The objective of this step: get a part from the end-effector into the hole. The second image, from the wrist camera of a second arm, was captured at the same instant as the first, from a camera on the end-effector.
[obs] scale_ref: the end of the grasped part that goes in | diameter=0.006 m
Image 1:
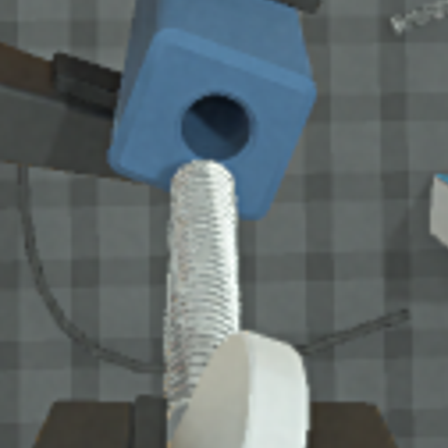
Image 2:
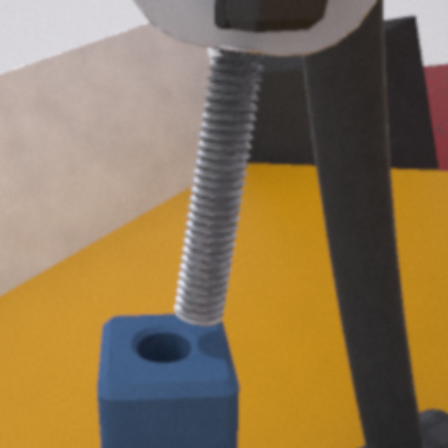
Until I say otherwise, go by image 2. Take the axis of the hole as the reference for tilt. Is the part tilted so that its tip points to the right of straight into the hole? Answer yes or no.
no
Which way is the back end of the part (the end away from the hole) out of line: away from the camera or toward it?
Away from the camera
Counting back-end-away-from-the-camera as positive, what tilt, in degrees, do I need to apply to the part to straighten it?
-4 degrees
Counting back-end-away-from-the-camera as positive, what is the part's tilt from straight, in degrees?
4 degrees
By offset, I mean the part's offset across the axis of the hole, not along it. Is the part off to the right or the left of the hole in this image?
The right
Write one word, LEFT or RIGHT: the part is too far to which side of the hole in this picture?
RIGHT
